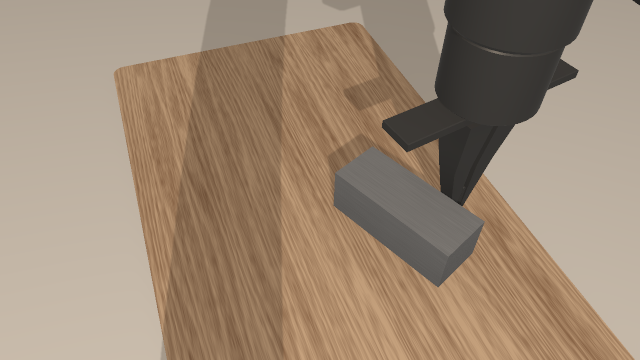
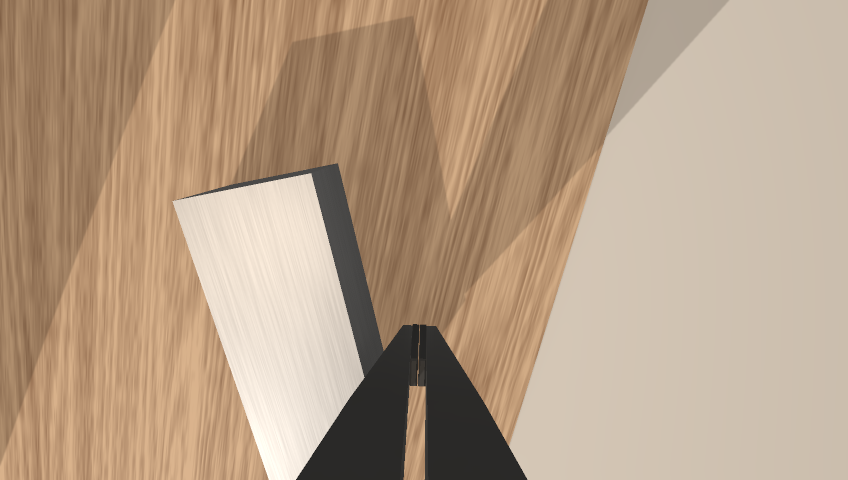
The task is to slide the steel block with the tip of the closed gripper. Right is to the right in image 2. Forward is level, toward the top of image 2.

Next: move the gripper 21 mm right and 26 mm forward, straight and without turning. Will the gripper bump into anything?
No.

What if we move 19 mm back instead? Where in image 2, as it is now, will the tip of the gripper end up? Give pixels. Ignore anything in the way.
[419, 384]

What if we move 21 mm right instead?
[479, 336]
